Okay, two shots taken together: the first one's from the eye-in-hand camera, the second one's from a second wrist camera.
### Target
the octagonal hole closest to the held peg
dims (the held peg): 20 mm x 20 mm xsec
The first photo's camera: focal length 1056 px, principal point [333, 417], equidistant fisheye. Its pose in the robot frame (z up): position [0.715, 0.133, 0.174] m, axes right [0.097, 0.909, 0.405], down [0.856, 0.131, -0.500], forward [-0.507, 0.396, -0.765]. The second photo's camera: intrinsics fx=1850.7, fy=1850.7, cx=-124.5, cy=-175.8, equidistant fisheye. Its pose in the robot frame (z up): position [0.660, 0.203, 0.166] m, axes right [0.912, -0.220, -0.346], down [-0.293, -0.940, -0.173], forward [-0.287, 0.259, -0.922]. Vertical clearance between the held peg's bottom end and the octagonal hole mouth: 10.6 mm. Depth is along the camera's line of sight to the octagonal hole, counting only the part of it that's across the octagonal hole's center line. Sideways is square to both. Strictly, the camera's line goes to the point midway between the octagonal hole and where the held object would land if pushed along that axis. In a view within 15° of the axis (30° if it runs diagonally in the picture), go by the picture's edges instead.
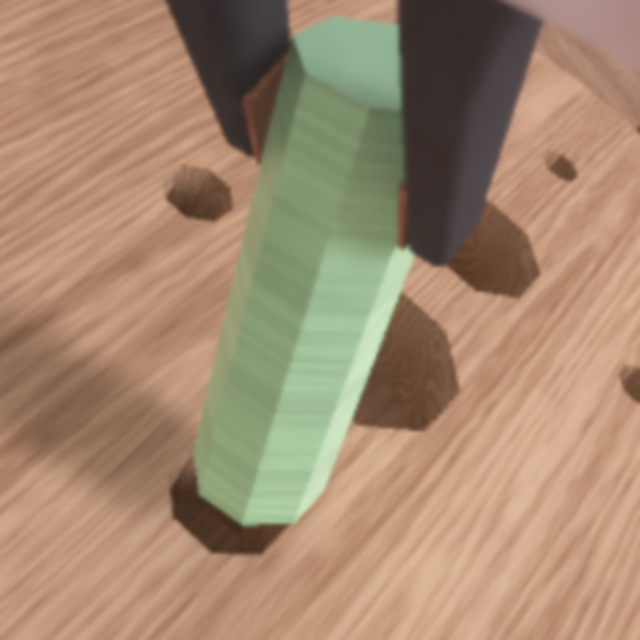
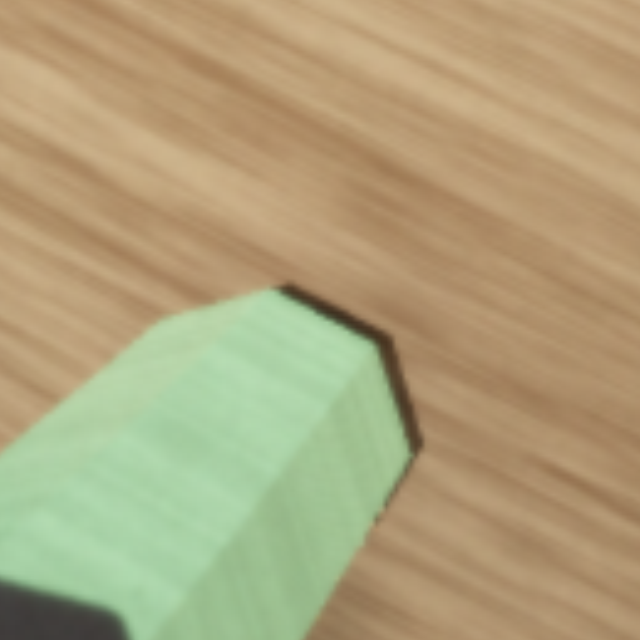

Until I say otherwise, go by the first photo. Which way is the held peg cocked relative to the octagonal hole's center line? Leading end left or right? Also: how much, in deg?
Right, 13°
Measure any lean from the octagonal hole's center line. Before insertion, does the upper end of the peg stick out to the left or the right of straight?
left
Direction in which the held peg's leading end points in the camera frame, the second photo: [0.45, -0.03, 0.89]
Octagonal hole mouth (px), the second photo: [275, 429]
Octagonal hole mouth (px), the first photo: [229, 497]
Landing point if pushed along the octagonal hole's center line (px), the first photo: [235, 501]
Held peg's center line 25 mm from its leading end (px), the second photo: [142, 574]
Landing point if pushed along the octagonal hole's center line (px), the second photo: [280, 415]
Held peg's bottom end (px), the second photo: [259, 435]
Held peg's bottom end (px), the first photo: [257, 472]
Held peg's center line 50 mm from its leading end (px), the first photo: [332, 228]
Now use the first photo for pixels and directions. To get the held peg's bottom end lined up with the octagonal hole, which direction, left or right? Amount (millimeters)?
Left, 1.2 mm
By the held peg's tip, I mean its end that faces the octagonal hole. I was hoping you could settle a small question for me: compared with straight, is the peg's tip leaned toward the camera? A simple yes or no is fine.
Yes
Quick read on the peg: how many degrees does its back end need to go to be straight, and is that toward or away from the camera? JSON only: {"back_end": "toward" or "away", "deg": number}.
{"back_end": "toward", "deg": 3}
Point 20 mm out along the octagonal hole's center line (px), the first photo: [272, 439]
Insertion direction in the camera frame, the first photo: [-0.41, 0.50, 0.77]
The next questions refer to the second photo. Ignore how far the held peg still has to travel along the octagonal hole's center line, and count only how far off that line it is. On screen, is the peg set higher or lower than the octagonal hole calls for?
higher
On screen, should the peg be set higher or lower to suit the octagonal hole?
lower
